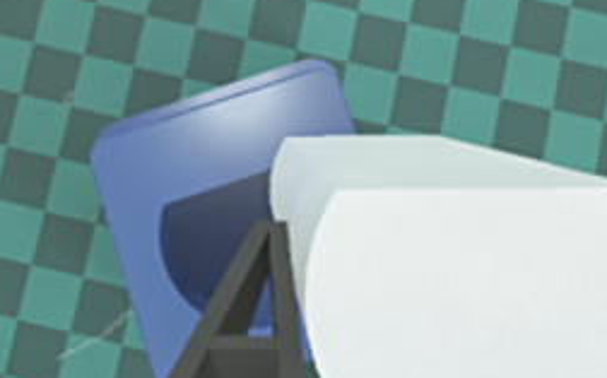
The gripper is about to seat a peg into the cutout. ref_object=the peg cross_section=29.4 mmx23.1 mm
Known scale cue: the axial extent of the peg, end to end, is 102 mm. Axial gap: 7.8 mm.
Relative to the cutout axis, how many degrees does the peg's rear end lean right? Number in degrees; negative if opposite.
0.0
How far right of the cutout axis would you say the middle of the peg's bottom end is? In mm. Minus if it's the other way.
17.8
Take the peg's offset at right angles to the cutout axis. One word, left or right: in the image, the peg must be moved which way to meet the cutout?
left
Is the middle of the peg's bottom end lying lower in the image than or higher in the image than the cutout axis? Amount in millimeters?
7.4 mm higher
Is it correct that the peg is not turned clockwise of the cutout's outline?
No
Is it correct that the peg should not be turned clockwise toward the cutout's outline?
Yes
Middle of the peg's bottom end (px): (363, 190)
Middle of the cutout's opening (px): (250, 232)
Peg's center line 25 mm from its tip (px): (381, 205)
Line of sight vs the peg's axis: 7.3 degrees
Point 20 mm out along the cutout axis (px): (251, 248)
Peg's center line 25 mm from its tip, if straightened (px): (381, 205)
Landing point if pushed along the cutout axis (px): (358, 186)
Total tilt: 0.0 degrees
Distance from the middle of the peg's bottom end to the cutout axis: 19.3 mm
